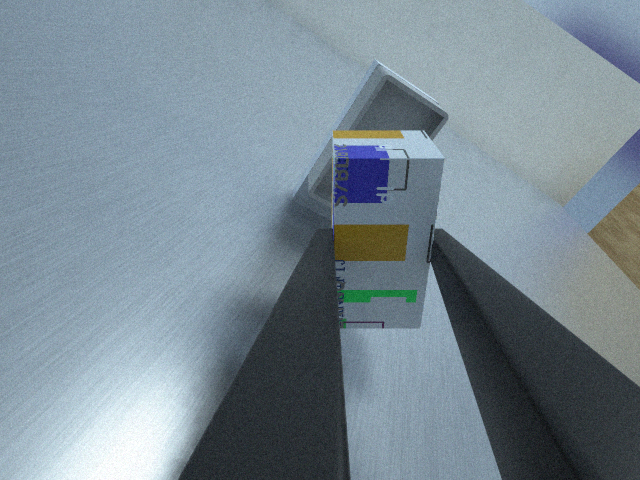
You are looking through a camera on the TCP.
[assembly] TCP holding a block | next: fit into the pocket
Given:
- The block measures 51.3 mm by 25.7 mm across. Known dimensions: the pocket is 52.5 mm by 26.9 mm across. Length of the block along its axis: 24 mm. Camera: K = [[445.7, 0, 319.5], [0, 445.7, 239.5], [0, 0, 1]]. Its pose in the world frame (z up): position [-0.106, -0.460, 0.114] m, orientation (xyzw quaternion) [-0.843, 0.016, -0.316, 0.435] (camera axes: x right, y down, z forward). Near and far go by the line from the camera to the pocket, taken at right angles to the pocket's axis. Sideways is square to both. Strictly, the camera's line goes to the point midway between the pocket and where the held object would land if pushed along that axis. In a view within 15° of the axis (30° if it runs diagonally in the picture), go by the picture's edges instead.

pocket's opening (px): (375, 156)
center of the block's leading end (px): (372, 212)
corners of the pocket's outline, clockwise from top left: (387, 79), (444, 117), (366, 222), (312, 193)
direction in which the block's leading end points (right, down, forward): [0.00, -0.49, 0.87]
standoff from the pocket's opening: 45.6 mm
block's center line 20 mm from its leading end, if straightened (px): (383, 246)
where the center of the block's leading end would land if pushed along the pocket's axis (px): (356, 159)
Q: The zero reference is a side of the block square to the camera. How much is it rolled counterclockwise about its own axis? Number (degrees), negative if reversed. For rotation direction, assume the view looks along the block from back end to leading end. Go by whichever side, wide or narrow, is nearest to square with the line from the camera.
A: -15
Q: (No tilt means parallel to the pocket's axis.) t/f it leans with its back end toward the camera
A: true
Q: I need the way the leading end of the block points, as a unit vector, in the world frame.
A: [0.36, 0.93, -0.01]
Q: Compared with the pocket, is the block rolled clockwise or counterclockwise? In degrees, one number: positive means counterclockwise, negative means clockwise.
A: 31
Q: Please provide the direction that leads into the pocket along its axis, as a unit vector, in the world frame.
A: [0.31, 0.95, 0.00]
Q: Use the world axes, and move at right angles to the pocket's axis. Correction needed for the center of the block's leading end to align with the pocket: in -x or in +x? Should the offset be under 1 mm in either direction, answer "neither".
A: +x
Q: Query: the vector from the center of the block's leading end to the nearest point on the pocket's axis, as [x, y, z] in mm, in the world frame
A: [5.7, -1.8, 4.7]
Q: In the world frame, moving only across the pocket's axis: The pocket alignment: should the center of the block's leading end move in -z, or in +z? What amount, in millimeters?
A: +z, 4.7 mm
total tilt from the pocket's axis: 3°
